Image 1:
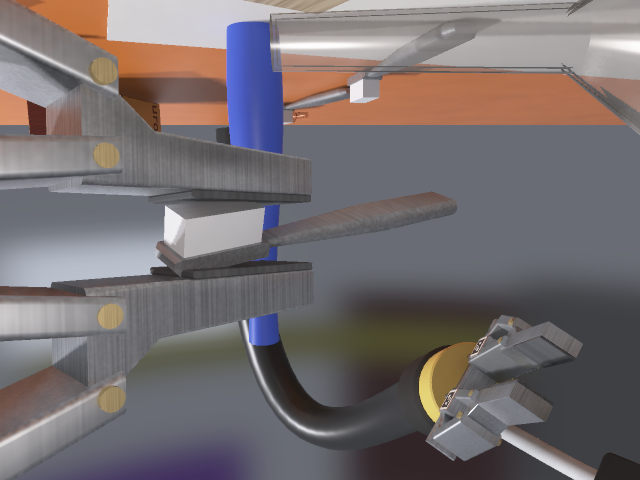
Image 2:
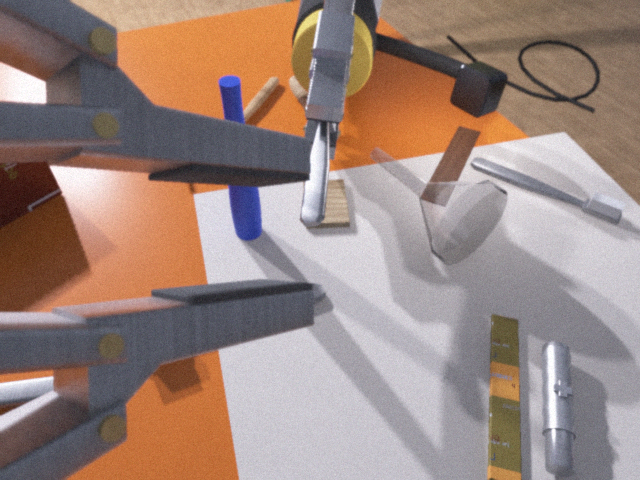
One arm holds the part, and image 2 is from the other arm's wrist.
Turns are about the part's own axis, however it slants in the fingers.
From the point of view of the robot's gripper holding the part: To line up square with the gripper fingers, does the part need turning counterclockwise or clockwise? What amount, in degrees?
Counterclockwise, 22°
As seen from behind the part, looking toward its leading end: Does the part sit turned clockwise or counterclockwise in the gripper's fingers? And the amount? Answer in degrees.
Clockwise, 22°
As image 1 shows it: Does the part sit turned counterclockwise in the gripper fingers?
No
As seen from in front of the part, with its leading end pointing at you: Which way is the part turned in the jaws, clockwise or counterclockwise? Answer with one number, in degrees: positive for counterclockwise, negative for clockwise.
22
